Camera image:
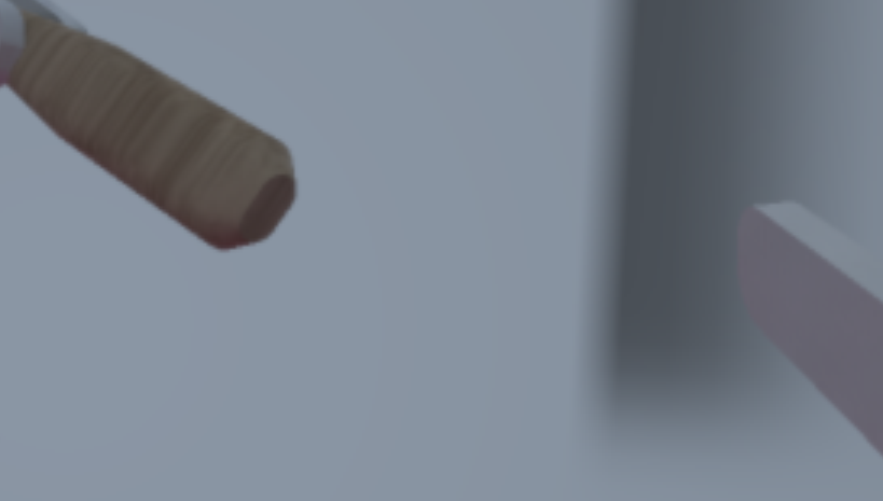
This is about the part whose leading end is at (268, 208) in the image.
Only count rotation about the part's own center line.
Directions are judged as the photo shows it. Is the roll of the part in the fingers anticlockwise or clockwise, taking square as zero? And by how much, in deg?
19° clockwise
